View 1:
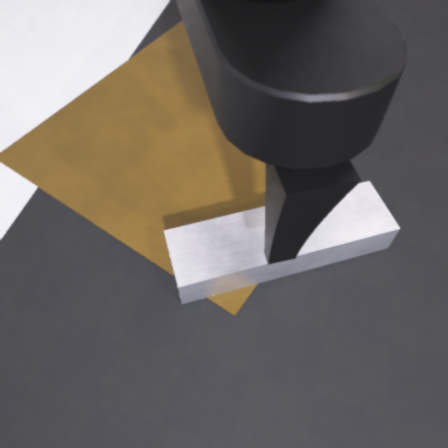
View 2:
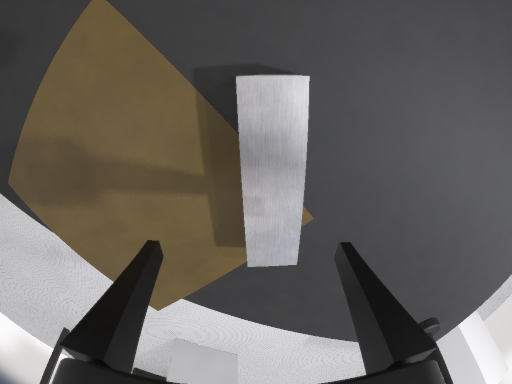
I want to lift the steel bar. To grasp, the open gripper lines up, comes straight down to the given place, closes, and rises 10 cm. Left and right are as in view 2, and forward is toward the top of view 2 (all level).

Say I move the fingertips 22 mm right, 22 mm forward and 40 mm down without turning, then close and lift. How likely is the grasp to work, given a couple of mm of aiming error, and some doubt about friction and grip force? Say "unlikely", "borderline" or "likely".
borderline
